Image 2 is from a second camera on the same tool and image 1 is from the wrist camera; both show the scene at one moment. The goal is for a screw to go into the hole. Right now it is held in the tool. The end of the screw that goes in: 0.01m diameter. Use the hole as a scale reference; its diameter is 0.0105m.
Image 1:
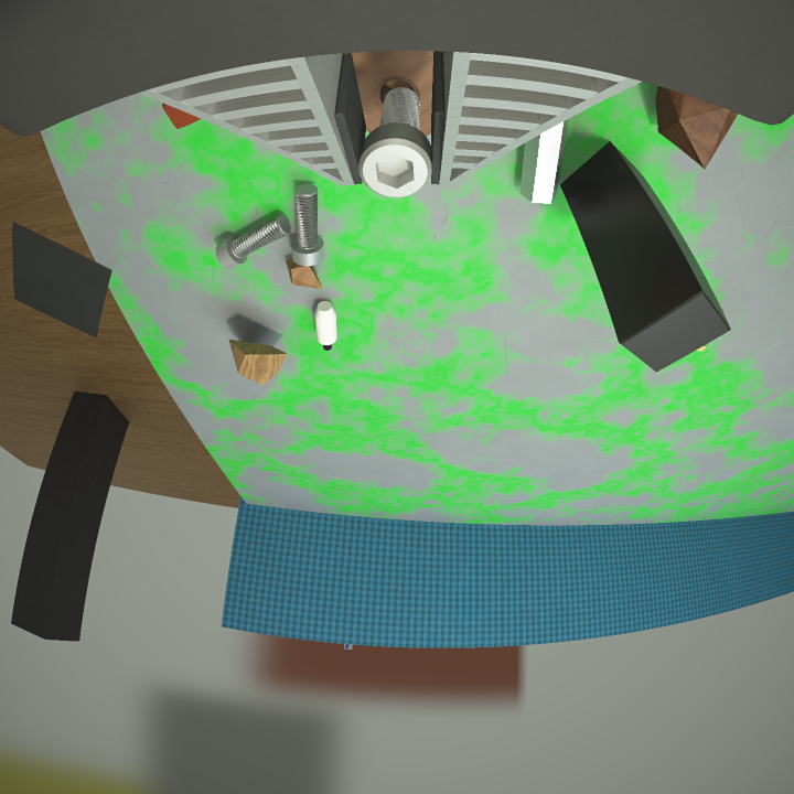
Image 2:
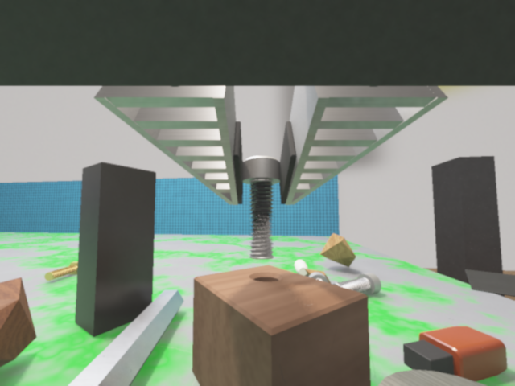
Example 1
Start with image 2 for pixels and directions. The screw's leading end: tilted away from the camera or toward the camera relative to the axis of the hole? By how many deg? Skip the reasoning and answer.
toward, 3°
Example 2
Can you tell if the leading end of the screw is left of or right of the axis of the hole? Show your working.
Leading end at [261, 257], hole at [266, 276]
Gap along the axis ≈ 7.6 mm
Pushed straight in, it lands at [261, 277]
Its miss has a component of 4.4 px left
Scale that way ≈ 2.52 px/mm
Offset = 4.4 / 2.52 = 1.7 mm
Answer: left
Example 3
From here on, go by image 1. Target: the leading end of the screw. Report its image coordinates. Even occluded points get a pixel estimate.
[402, 101]
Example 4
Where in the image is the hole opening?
[397, 96]
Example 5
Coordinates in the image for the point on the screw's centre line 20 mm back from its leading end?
[399, 131]
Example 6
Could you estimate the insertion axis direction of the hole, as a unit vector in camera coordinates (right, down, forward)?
[0.05, -0.86, 0.51]
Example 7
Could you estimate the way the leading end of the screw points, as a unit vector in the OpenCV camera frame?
[0.05, -0.88, 0.47]
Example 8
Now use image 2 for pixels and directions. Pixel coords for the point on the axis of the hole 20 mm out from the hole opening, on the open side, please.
[265, 226]
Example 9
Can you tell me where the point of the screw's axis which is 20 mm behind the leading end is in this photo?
[261, 207]
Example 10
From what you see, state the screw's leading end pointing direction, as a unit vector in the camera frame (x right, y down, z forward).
[0.00, 0.99, -0.11]
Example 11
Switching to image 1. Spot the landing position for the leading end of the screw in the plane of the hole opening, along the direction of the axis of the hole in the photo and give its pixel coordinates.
[403, 93]
